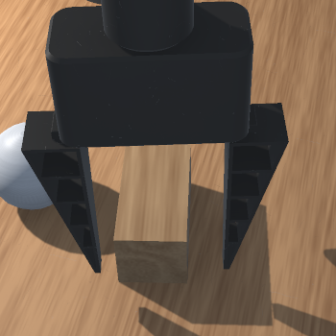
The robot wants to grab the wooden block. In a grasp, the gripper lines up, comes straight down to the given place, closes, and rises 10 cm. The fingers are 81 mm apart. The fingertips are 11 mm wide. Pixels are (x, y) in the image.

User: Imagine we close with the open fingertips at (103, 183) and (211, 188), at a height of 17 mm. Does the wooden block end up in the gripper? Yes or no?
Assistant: Yes
